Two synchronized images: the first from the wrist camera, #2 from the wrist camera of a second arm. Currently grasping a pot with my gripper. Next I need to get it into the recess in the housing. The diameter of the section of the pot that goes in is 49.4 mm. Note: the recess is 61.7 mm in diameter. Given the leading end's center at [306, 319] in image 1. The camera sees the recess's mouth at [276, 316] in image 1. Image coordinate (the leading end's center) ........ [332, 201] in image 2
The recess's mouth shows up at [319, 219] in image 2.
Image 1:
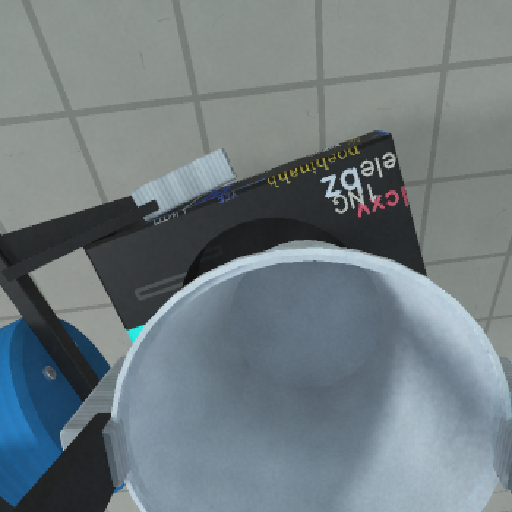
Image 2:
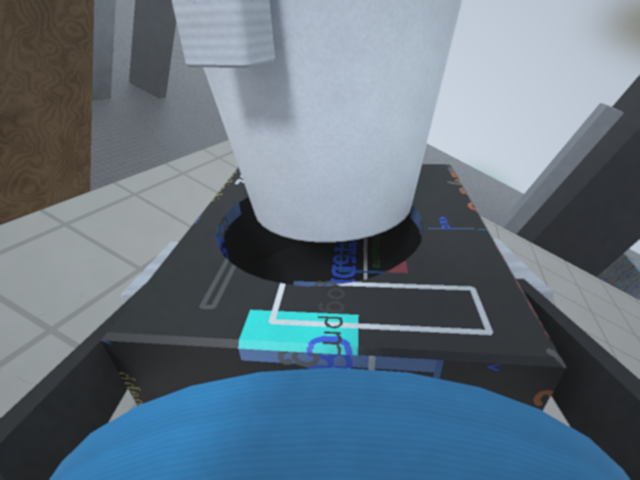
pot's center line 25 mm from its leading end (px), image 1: [307, 349]
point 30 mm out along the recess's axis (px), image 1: [269, 356]
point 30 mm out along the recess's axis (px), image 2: [315, 119]
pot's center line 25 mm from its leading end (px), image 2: [328, 121]
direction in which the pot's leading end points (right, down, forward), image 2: [0.06, 0.85, 0.52]
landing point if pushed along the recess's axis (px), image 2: [332, 206]
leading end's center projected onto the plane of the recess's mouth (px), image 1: [306, 317]

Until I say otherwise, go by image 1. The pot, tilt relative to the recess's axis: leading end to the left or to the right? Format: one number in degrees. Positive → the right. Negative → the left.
-1

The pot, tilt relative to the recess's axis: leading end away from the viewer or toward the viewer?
away

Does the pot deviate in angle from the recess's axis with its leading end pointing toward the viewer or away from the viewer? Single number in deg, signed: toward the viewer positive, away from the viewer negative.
-2

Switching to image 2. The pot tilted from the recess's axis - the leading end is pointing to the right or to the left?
right

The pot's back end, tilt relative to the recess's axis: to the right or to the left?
left

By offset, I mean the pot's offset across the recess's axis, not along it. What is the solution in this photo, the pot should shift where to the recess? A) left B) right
A

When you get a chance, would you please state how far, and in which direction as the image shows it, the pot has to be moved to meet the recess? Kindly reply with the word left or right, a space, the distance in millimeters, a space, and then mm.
left 4.1 mm

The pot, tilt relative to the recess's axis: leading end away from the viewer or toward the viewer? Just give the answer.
toward
